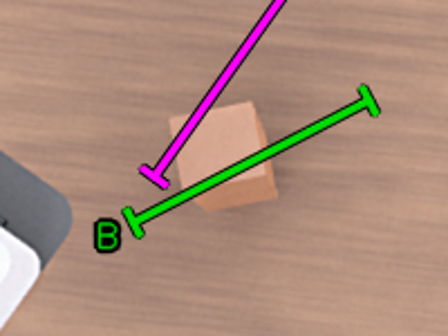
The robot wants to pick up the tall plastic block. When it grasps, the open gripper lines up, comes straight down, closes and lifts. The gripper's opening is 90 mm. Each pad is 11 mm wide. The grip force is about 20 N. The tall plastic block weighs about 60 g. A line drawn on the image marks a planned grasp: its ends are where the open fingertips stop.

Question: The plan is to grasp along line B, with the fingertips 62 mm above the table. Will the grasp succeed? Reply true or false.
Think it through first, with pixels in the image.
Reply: Open fingertips: (133, 222) and (369, 100)
Way in: clear.
The fingers overlap it by 43 mm from their tips.
Width at the pads: 31 mm
Once gripped, the pads press on it head-on.
Weight: about 60 g
Center of mass: (227, 161), 6 mm horizontally from the middle of where it's gripped
The pads can hold that.
Answer: true
